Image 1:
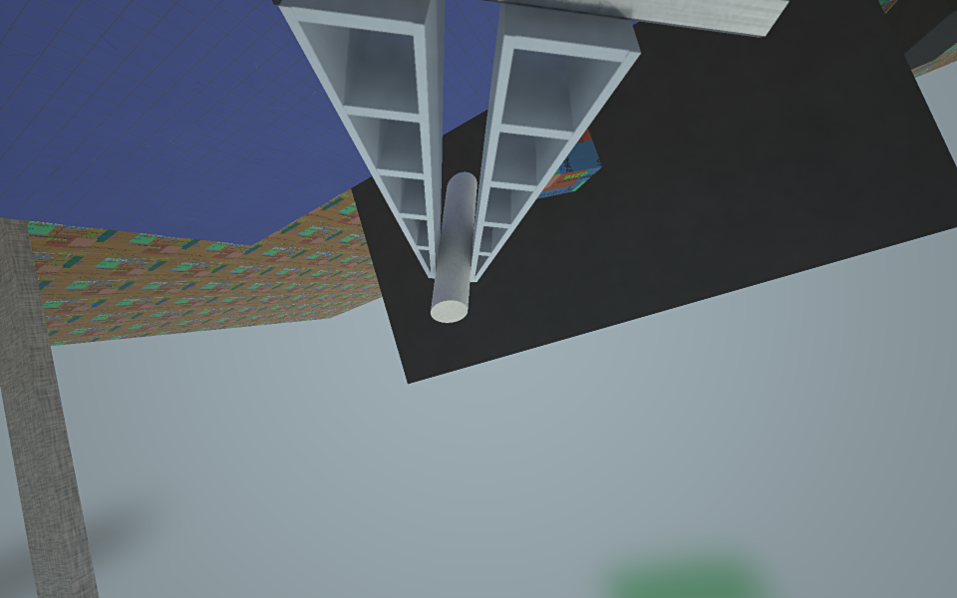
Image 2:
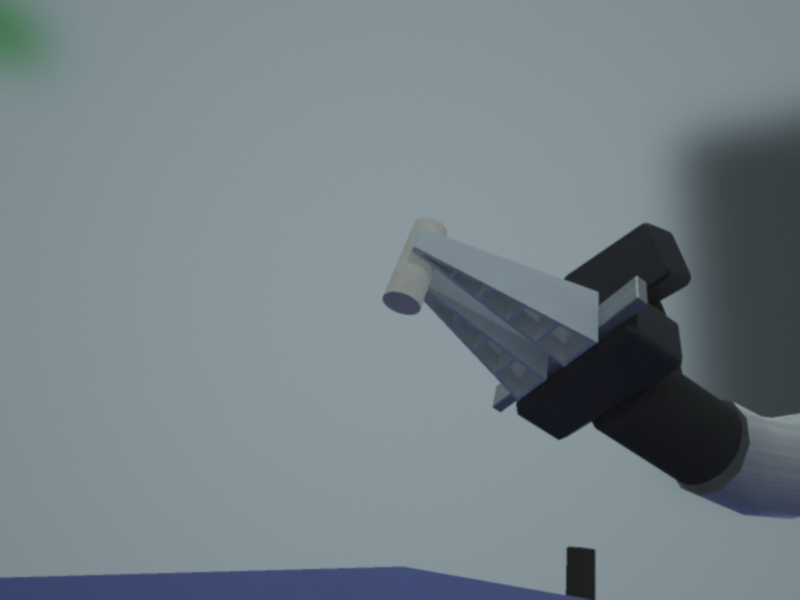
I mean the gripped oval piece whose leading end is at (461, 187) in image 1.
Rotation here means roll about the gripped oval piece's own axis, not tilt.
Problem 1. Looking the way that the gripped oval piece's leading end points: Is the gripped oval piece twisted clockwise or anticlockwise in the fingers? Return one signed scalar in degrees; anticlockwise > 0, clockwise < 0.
-18
